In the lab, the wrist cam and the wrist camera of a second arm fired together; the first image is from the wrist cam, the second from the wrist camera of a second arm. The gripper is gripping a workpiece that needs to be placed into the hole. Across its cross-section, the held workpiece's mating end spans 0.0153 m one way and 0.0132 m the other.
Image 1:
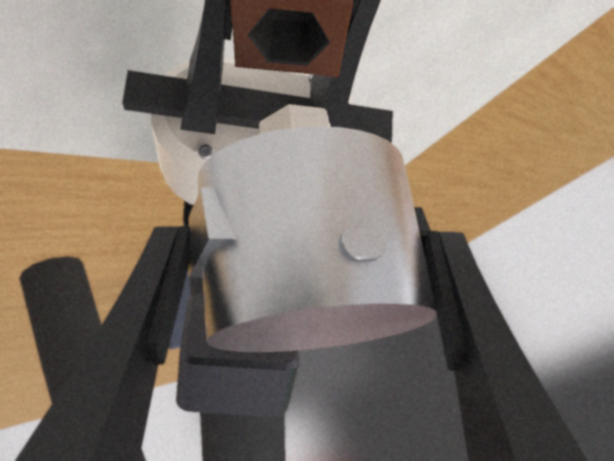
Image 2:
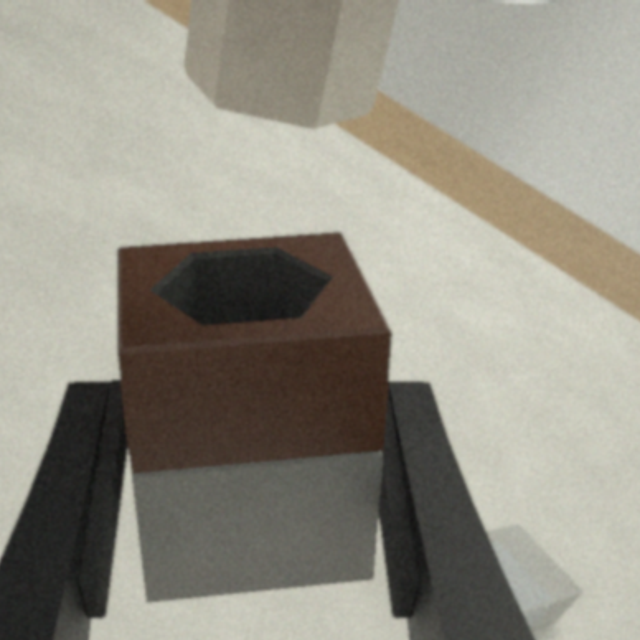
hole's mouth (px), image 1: (289, 38)
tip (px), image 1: (295, 124)
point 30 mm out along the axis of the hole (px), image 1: (278, 163)
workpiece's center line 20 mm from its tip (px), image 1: (308, 217)
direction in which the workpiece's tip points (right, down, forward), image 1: [-0.12, -0.92, 0.36]
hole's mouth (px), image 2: (242, 283)
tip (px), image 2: (276, 95)
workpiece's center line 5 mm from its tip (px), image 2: (288, 29)
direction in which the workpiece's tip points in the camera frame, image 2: [-0.16, 0.81, 0.57]
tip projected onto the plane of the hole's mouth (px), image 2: (277, 301)
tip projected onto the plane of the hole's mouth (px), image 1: (300, 54)
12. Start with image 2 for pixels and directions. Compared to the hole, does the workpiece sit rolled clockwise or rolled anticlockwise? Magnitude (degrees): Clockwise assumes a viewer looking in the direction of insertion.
16° clockwise
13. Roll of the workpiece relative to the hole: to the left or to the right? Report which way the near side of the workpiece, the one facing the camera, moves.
left
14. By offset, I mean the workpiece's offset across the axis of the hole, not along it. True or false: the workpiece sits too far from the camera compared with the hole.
False
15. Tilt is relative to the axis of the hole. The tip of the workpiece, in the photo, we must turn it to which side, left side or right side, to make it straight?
right
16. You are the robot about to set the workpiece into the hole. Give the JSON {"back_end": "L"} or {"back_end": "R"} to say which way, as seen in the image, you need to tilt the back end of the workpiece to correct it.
{"back_end": "L"}
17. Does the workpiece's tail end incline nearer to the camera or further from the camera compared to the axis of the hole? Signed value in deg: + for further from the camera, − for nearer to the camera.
-1
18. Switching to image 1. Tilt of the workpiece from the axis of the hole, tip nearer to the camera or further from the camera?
nearer
